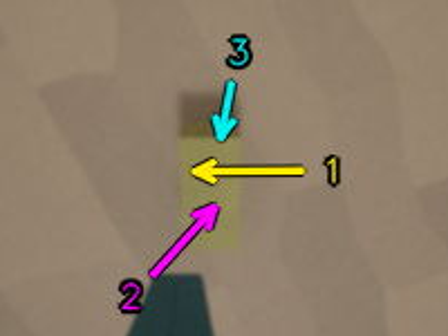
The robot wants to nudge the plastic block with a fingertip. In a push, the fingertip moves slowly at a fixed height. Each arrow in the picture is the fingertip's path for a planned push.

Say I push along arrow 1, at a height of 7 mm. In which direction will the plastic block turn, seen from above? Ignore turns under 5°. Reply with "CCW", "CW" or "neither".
CCW
